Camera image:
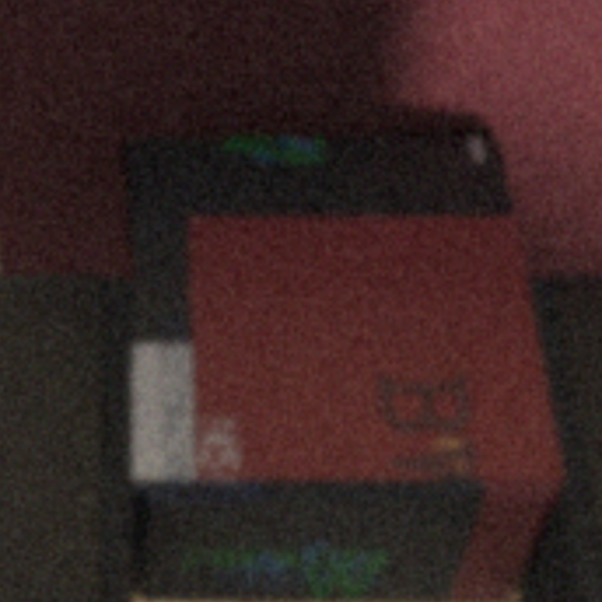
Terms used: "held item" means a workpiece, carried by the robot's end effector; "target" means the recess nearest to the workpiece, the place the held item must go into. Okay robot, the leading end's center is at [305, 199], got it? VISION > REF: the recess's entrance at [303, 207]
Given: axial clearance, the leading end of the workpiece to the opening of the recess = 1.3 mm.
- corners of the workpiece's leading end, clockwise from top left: [144, 138], [483, 138], [453, 255], [142, 255]
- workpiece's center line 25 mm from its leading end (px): [331, 490]
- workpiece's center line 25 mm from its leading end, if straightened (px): [331, 490]
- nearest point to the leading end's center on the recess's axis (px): [304, 220]
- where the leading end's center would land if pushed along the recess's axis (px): [304, 186]

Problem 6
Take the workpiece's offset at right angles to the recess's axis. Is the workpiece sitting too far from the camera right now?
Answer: No

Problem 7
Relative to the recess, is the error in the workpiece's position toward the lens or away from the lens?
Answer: Toward the lens

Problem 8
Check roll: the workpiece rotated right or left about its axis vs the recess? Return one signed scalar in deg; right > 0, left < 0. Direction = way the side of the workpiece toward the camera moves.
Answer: 4

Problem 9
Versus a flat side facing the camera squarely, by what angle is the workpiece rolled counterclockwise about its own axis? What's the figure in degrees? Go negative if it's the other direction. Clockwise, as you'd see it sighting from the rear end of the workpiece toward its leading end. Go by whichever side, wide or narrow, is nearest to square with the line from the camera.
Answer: -8

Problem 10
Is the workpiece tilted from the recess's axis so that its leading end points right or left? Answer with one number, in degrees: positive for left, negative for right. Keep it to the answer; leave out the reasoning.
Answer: 0
